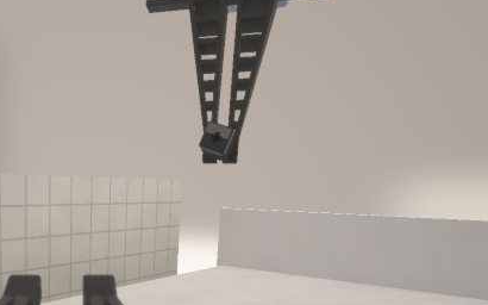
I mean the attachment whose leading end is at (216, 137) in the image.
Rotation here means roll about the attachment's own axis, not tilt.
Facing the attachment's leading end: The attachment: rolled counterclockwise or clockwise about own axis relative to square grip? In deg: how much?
clockwise, 19°
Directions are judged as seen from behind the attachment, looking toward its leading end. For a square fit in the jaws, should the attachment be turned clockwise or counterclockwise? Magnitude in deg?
clockwise, 19°
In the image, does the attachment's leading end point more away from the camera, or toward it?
toward
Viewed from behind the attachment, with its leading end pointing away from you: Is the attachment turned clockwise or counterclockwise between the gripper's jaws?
counterclockwise
